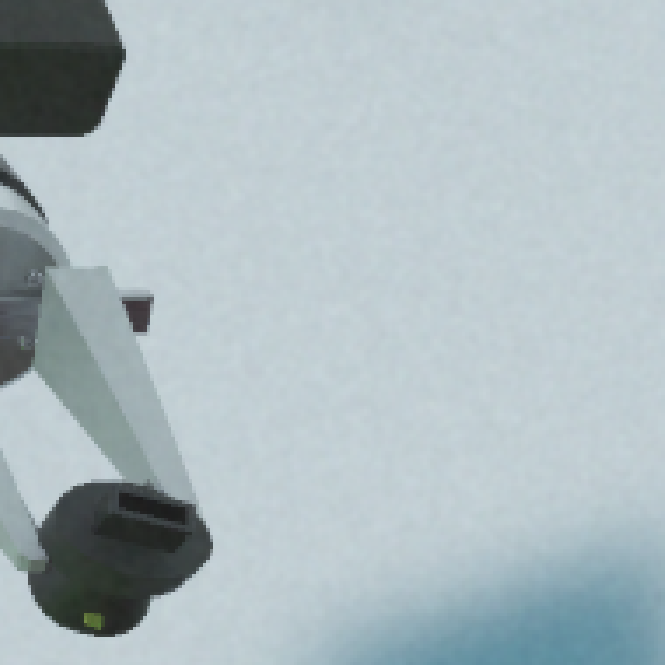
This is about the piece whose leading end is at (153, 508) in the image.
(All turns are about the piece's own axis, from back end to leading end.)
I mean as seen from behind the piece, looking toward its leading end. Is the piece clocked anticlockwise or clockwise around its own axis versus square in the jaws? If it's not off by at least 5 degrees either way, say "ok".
Anticlockwise
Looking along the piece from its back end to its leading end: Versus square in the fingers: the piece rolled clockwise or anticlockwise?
Anticlockwise
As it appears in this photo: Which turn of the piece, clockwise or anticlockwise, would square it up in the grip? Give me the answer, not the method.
Anticlockwise
